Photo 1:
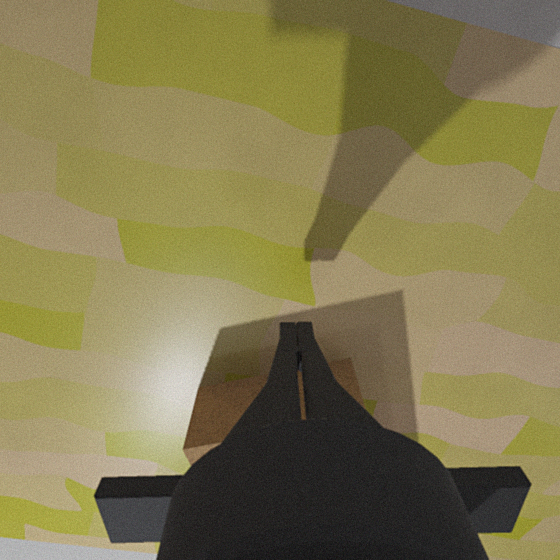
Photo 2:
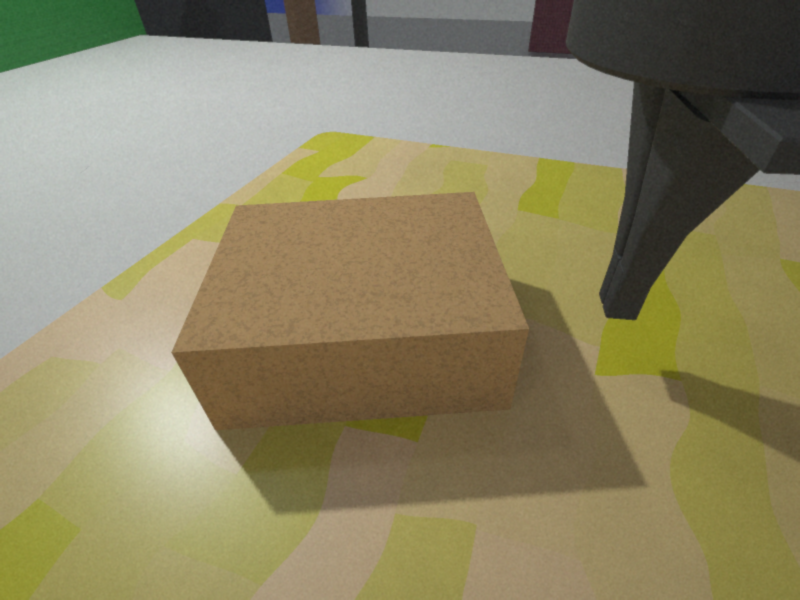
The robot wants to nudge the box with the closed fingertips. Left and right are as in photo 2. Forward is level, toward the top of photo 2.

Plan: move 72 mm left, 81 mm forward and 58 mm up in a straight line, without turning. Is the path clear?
Yes.
